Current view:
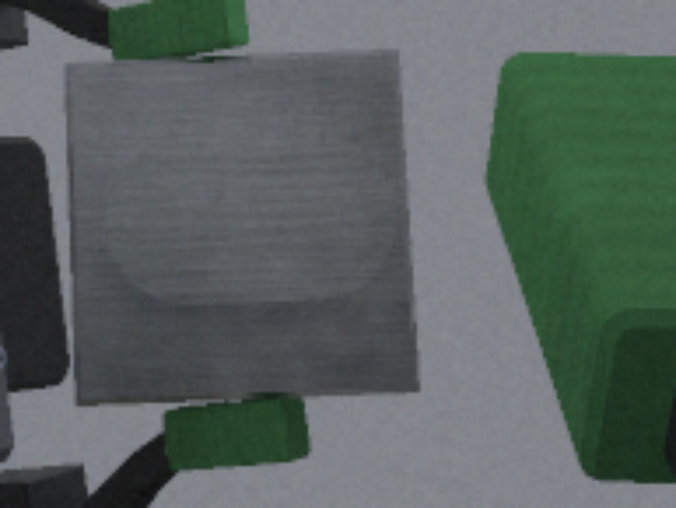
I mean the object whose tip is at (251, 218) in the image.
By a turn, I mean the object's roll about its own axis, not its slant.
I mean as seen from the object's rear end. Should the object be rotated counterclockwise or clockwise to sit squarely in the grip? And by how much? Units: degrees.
6 degrees clockwise

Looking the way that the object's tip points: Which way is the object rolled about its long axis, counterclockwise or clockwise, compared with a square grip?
counterclockwise

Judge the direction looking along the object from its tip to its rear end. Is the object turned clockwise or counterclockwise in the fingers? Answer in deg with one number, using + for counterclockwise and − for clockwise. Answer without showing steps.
-6

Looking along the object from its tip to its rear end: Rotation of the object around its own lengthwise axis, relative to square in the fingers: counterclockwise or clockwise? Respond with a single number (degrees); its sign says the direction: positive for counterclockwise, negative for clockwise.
-6
